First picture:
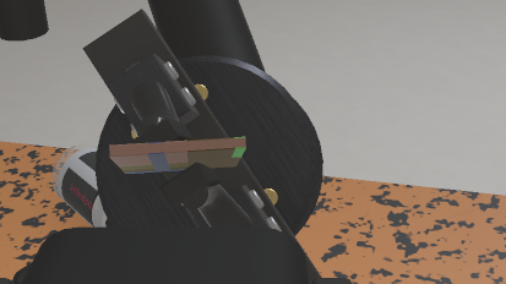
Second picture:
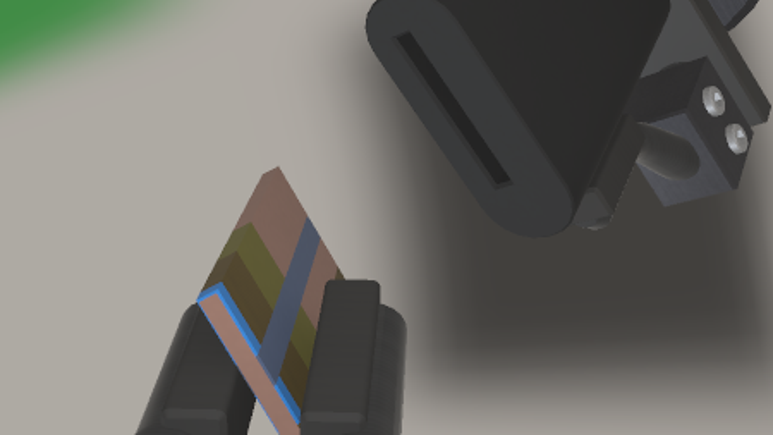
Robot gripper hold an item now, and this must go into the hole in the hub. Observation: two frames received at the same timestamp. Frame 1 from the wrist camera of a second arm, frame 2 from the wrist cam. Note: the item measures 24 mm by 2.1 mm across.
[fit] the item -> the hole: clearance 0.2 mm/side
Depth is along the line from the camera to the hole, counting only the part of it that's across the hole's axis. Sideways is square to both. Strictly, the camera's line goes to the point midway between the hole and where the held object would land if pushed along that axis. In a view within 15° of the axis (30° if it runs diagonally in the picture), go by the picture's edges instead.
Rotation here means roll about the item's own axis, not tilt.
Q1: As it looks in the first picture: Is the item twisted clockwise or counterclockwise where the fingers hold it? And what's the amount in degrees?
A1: 30° clockwise

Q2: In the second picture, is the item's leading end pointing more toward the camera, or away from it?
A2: Away

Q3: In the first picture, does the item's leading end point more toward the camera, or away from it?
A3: Toward

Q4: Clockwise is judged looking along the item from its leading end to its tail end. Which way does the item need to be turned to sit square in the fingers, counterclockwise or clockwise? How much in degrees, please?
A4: 30° counterclockwise

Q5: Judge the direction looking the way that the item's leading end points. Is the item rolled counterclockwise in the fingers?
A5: Yes

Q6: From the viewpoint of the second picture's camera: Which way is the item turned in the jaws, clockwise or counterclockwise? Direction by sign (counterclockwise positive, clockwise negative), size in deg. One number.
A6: 30
